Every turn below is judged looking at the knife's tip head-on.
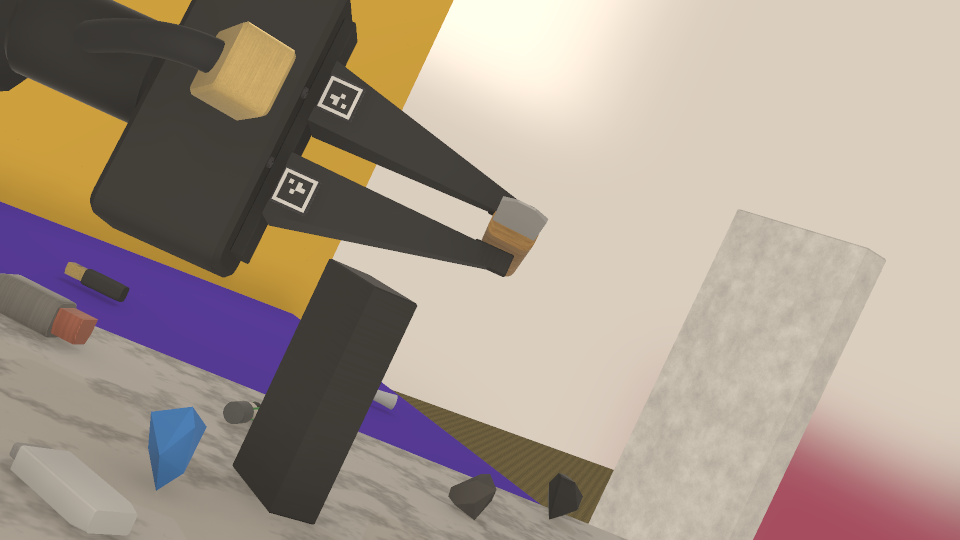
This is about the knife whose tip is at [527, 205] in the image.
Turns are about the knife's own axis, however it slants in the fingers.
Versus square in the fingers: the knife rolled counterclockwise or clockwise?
clockwise
